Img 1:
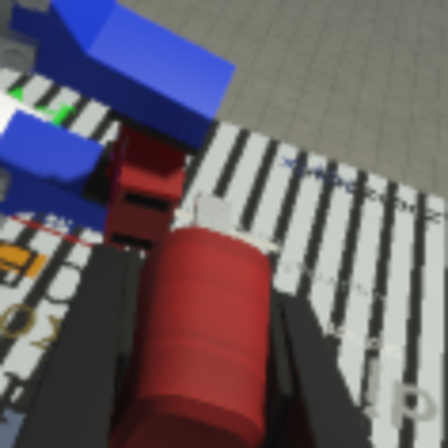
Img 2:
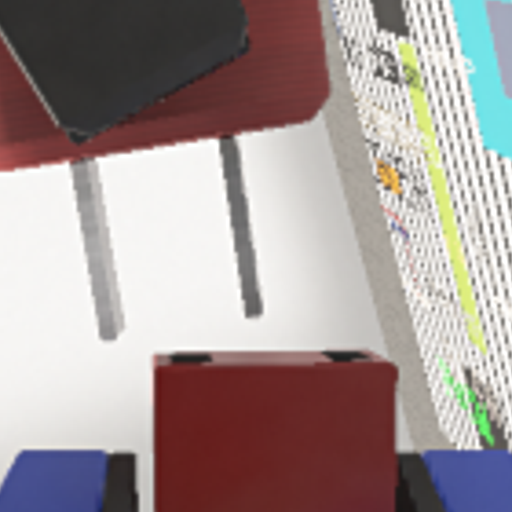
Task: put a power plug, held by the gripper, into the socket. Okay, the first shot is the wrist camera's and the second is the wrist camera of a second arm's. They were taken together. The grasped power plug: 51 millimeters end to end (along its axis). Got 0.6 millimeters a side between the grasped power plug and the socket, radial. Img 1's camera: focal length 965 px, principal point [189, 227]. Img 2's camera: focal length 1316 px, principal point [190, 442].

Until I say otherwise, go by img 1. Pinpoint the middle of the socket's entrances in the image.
[139, 222]
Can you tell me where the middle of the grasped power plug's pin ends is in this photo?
[200, 221]
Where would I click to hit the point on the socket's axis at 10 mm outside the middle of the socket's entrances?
[132, 267]
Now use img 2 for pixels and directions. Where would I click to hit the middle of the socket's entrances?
[268, 356]
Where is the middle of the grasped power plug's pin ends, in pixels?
[184, 327]
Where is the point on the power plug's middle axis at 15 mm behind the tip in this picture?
[156, 155]
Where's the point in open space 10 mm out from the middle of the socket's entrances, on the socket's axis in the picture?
[268, 232]
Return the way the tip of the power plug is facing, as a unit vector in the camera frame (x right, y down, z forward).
[0.16, 0.97, 0.20]
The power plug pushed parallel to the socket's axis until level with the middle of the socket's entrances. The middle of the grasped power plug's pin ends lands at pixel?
[184, 346]
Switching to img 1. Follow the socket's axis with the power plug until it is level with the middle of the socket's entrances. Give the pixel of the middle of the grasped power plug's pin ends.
[201, 214]
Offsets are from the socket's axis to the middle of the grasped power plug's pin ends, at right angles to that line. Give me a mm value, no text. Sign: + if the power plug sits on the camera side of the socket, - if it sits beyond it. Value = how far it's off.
5
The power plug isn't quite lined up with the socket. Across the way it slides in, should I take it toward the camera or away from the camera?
away
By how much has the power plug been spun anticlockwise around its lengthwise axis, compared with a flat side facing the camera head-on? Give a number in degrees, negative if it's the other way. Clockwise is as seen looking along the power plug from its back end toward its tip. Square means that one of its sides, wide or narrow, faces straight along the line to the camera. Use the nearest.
-16.9
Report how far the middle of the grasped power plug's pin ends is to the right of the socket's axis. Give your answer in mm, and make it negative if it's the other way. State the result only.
11
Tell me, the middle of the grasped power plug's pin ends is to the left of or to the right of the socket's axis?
right
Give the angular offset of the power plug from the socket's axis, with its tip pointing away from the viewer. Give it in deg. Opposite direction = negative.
8.8
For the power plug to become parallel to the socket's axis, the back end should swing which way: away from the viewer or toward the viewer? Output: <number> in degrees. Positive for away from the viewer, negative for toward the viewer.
8.8
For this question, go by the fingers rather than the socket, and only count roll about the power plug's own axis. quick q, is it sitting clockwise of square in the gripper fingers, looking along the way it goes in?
yes
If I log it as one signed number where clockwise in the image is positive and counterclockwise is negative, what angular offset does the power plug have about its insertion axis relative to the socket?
6.8°
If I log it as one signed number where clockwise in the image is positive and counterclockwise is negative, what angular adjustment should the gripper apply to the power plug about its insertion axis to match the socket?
-6.8°
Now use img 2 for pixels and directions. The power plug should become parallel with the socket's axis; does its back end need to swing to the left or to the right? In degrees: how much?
right, 8.5 degrees
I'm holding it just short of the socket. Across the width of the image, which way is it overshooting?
To the left.
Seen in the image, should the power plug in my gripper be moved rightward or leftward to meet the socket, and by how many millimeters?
Rightward, 7 mm
